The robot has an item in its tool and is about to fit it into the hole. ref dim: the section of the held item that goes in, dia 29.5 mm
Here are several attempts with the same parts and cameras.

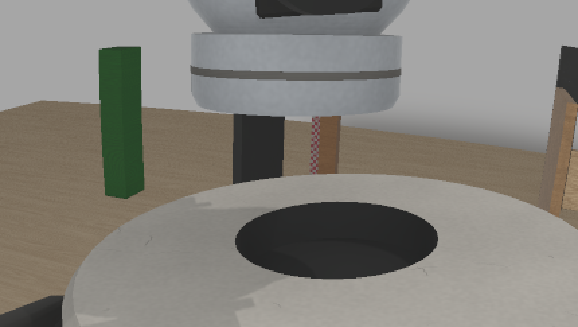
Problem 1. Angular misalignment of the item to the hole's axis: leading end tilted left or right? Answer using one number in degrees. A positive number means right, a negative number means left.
-2
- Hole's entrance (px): (336, 234)
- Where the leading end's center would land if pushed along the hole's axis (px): (299, 229)
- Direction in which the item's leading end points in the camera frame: [-0.04, 0.94, 0.34]

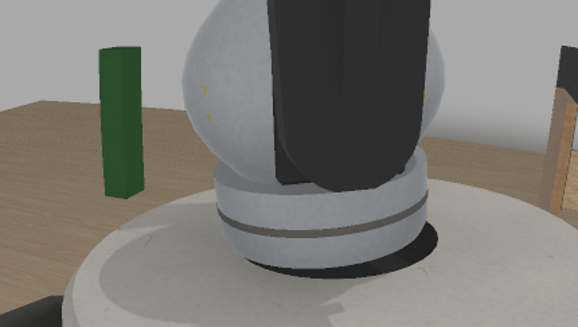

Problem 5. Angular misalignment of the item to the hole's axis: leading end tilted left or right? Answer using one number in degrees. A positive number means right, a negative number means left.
3
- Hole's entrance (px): (336, 234)
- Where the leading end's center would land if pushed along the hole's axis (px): (324, 240)
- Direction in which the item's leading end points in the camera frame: [0.05, 0.92, 0.38]

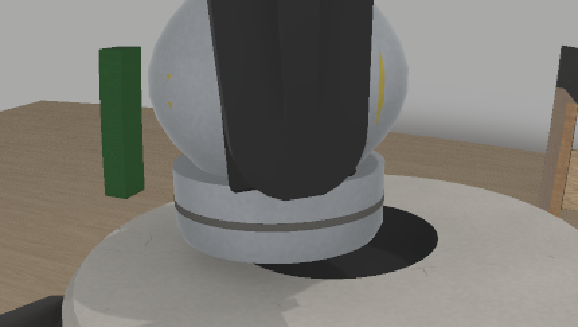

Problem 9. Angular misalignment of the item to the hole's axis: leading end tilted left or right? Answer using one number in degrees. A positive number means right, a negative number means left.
-2
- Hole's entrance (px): (336, 234)
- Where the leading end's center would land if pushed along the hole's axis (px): (280, 241)
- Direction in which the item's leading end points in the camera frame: [-0.03, 0.94, 0.34]

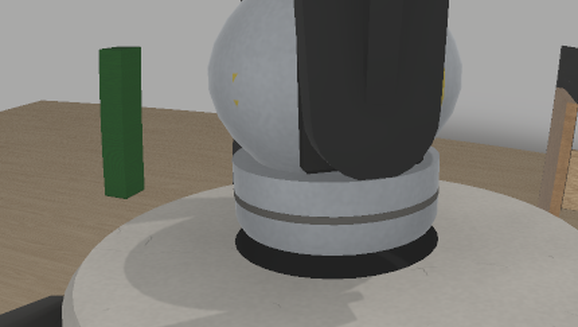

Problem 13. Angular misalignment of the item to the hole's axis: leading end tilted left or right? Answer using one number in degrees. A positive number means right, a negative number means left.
0
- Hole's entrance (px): (336, 234)
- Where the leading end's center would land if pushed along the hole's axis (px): (337, 233)
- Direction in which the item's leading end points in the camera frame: [0.00, 0.93, 0.36]

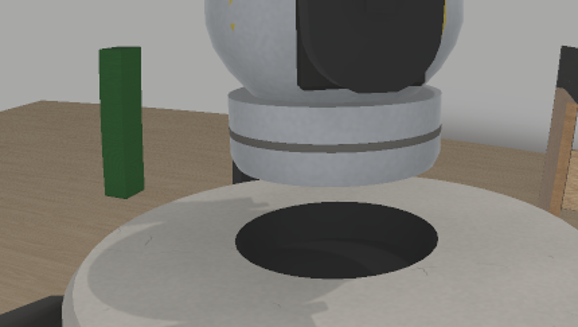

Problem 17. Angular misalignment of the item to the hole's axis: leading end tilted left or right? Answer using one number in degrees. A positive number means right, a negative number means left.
0
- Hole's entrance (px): (336, 234)
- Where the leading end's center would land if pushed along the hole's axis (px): (336, 234)
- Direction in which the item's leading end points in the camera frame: [0.00, 0.93, 0.36]

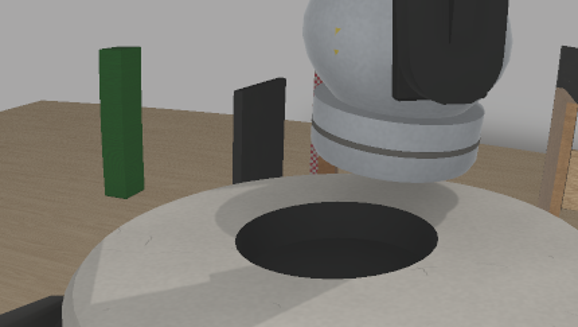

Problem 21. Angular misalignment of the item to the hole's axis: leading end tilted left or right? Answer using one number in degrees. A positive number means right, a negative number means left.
-6
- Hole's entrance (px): (336, 234)
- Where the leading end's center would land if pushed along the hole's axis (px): (392, 192)
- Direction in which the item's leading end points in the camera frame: [-0.10, 0.88, 0.46]

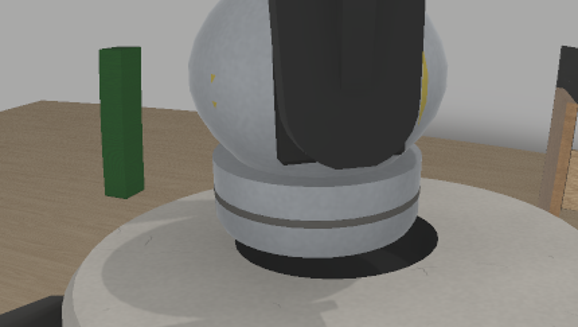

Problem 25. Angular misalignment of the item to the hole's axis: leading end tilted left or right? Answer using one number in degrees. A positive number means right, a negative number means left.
-1
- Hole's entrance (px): (336, 234)
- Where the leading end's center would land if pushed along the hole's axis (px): (317, 234)
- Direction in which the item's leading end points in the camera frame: [-0.03, 0.91, 0.42]

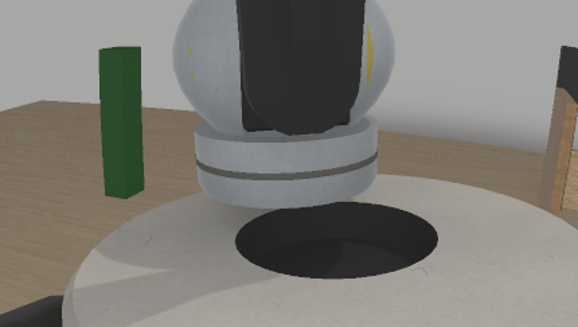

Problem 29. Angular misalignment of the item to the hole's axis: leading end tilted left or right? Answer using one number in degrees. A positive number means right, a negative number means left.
0
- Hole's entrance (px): (336, 234)
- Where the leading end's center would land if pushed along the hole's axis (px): (288, 208)
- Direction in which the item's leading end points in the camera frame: [0.00, 0.93, 0.36]
